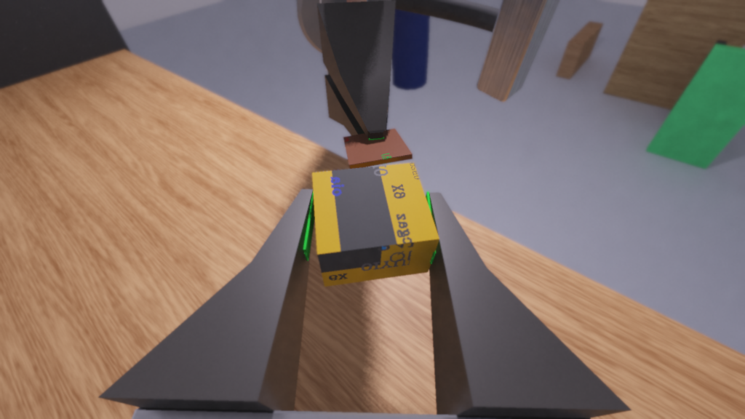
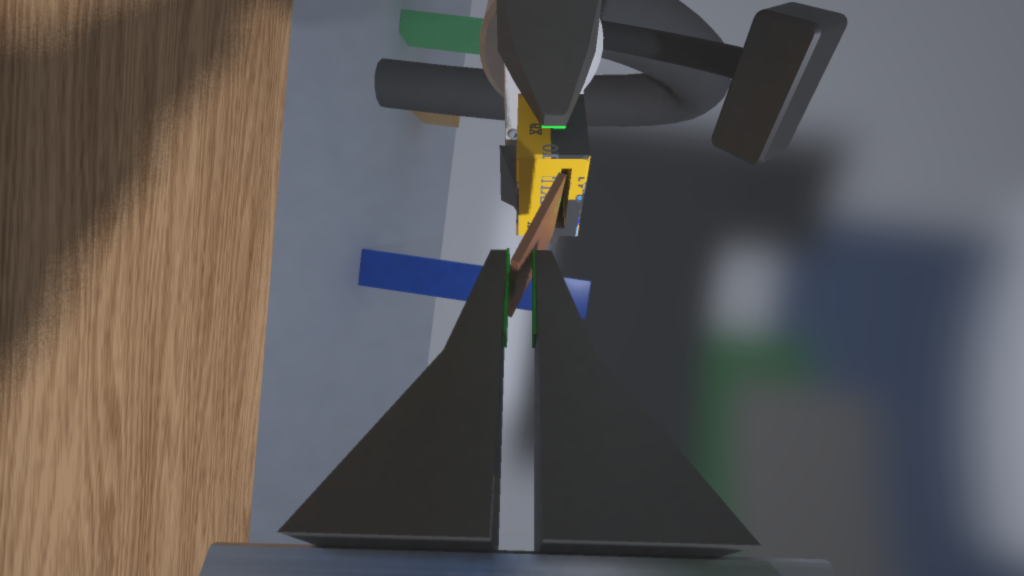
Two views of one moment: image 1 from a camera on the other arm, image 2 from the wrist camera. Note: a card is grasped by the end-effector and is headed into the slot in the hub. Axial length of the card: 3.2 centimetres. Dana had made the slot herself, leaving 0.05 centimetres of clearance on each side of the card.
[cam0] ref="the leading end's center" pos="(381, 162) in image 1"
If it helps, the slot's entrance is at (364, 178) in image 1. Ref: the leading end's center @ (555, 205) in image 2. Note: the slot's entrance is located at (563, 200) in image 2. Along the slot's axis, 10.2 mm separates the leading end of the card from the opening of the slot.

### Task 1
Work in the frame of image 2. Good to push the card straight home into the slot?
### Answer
No. Swing the card's back end 21 degrees right and 3 degrees farther from the camera, pivoting on its leading end. Twist it 5 degrees counterclockwise, as seen from its back end. Move the card 0.2 cm right and 0.8 cm farther from the camera. Then guide it straight in.
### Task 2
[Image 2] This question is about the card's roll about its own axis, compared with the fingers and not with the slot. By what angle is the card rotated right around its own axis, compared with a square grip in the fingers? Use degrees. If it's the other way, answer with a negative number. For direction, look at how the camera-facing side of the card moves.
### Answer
5
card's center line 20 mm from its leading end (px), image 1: (373, 143)
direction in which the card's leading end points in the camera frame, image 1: [0.15, 0.50, -0.85]
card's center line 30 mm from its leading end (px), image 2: (514, 285)
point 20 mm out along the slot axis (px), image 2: (566, 250)
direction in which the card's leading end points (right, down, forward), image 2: [0.39, -0.74, 0.54]
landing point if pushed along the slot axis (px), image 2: (554, 180)
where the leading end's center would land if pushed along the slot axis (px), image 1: (386, 182)
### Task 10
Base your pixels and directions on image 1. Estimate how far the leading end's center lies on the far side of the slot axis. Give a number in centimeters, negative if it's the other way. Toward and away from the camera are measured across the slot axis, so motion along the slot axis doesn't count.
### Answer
0.4
